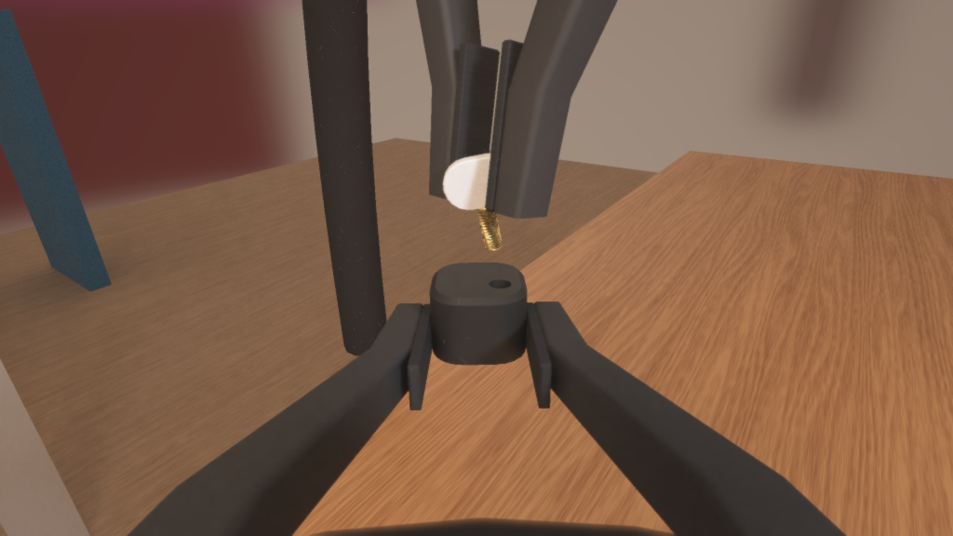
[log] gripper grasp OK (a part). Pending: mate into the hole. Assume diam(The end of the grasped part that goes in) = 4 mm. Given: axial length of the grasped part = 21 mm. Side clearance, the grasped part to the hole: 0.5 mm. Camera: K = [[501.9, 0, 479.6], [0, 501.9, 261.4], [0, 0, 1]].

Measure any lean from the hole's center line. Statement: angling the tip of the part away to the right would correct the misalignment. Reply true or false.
false
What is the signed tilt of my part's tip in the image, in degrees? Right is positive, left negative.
10°
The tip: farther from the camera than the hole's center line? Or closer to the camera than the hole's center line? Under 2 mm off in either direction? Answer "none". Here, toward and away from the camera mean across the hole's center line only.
none
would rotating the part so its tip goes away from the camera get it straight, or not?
no
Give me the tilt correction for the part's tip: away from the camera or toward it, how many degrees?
Toward the camera, 9°
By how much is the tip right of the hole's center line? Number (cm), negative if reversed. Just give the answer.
-0.1
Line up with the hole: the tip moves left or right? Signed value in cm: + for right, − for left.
0.1
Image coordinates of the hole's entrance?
(500, 284)
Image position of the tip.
(494, 246)
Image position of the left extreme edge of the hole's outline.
(488, 284)
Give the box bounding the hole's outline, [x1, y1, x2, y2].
[489, 279, 511, 288]
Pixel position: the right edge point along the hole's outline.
(511, 284)
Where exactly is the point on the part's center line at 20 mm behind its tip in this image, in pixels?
(476, 162)
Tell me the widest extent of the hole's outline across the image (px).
22 px
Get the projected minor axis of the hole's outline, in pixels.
9 px
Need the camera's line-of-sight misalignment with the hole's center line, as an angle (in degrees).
66°
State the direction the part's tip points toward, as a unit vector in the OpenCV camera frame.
[0.19, 0.85, 0.49]
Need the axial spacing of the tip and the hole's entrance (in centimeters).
0.8 cm
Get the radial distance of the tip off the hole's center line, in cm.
0.2 cm
